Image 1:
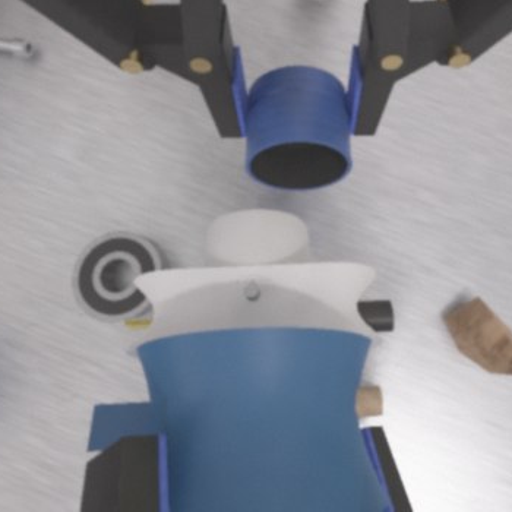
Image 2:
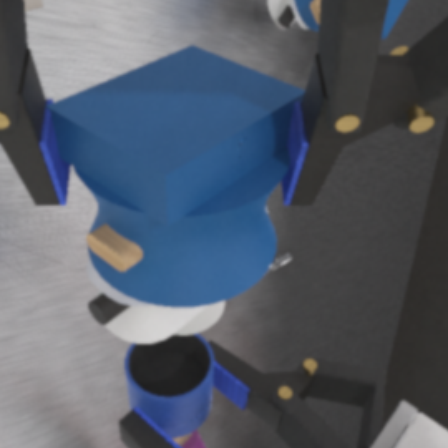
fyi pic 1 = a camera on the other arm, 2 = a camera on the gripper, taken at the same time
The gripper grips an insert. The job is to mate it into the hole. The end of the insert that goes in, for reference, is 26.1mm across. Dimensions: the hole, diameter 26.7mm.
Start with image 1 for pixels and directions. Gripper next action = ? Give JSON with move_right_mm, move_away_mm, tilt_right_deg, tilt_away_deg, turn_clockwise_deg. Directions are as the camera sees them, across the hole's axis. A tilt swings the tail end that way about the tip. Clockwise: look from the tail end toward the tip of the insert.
{"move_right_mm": 10.8, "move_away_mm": -4.6, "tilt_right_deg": -1, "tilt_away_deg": 1, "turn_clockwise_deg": 0}
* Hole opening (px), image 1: (298, 167)
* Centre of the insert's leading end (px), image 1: (258, 228)
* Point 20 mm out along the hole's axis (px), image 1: (300, 238)
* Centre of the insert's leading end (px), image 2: (183, 303)
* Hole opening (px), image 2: (169, 360)
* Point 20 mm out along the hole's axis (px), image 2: (168, 321)
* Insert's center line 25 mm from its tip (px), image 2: (183, 247)
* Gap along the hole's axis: 16 mm
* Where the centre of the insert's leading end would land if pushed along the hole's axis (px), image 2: (183, 334)
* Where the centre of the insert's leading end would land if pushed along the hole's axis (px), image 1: (259, 175)
